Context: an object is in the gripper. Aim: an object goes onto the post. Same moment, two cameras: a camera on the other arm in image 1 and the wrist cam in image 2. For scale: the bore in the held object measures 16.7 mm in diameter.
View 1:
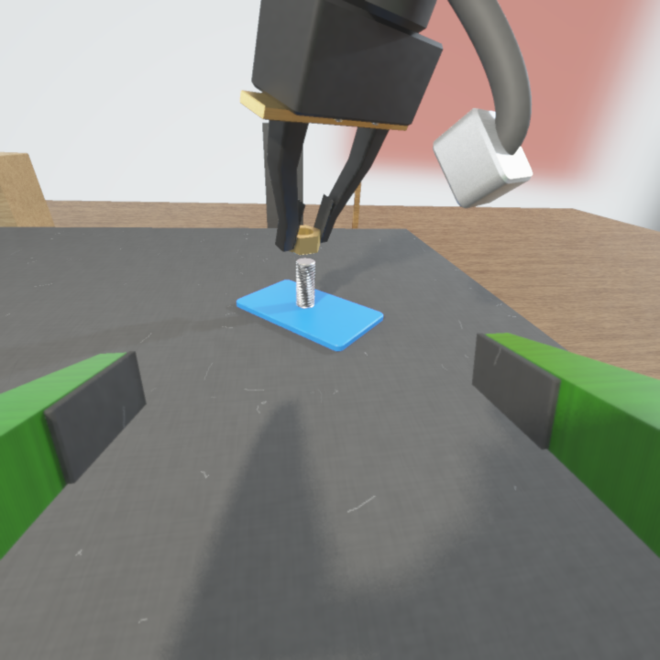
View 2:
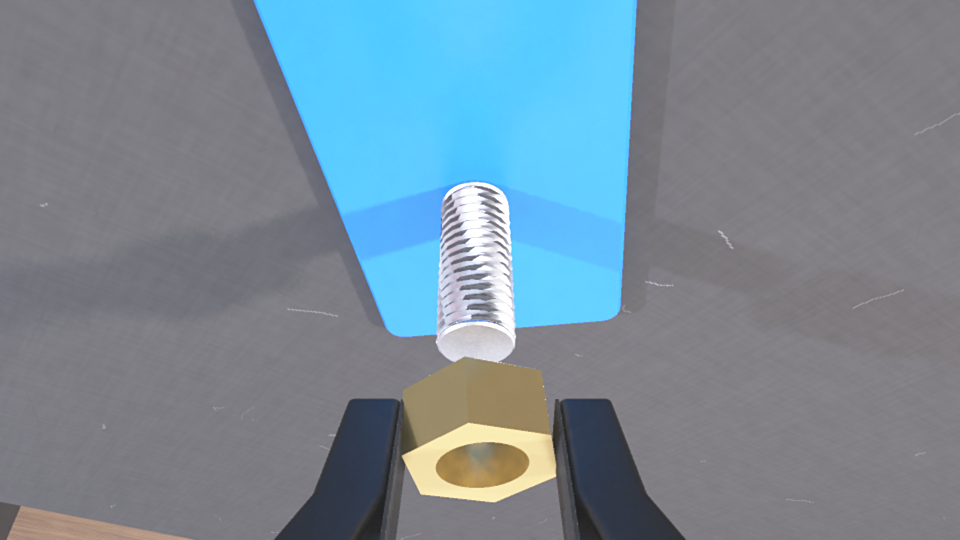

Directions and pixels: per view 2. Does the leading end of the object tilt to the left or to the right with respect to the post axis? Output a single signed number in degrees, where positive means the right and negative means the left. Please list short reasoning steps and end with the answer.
Leading end at (477, 400)
10 mm back along its center line: (481, 447)
If it were straight, that would be at (478, 449)
The difference has a component of 3.0 px to the right
At about 5.53 px/mm, that's 3.0 / 5.53 = 0.5 mm
Its rear end leans asin(0.5 / 10) = 3° that way, so its leading end points to the left
Final answer: -3
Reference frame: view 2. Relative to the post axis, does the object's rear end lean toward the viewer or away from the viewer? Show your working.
If it were straight, the object would be seen about 61° from end-on
It's seen about 57° from end-on
Its rear end leans 61 - 57 = 4° toward the viewer, so its leading end points away from the viewer
Final answer: Toward
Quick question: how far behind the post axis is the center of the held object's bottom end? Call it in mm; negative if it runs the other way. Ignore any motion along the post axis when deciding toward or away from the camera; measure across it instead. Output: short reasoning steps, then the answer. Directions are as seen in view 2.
View 2: leading end at (477, 400), post at (476, 346)
View 1: leading end at (302, 247), post at (305, 261)
Let g be the gap along the axis, d the offset away from view 2's camera, and s the offset to the right in view 2
s ≈ 0.2 mm
In view 2 it looks 10.3 mm out along the axis: 0.83 g + 0.55 d = 10.3
In view 1 it looks -2.4 mm across the axis (right is positive): -0.68 d - 0.73 s = -2.4
Solving: g = 10.2 mm, d = 3.3 mm
Final answer: 3.3
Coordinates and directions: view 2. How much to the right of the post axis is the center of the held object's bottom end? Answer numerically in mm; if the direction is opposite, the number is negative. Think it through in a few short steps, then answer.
Leading end at (477, 400), post at (476, 346)
Gap along the axis ≈ 10.2 mm
Pushed straight on, it lands at (477, 355)
Its miss has a component of 0.9 px to the right
Scale that way ≈ 5.04 px/mm
Offset = 0.9 / 5.04 = 0.2 mm
Final answer: 0.2
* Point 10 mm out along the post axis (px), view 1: (305, 249)
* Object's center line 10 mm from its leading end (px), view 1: (302, 235)
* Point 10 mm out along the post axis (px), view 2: (476, 391)
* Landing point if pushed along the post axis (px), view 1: (302, 260)
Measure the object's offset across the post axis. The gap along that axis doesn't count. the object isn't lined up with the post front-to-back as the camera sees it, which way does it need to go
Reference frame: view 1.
forward, toward the camera
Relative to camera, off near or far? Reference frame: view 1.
Far
